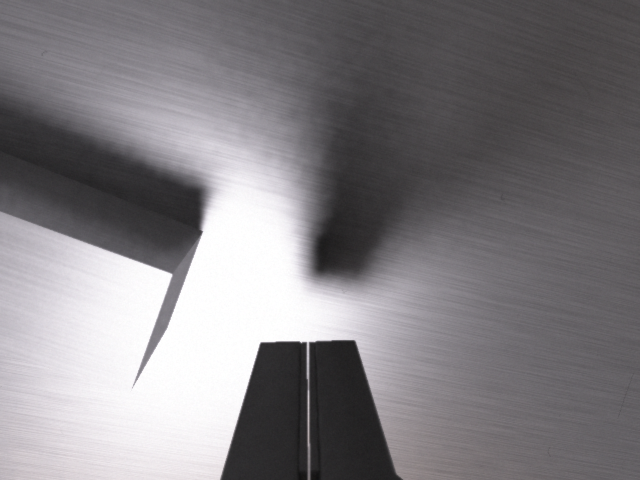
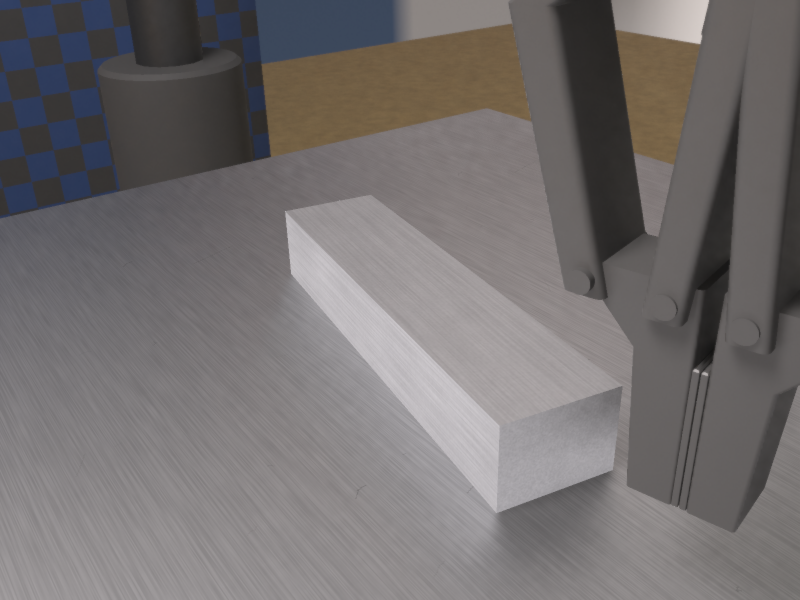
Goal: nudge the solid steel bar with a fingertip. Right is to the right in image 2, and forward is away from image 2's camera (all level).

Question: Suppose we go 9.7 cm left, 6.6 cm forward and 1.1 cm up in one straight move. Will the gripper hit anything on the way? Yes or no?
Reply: No
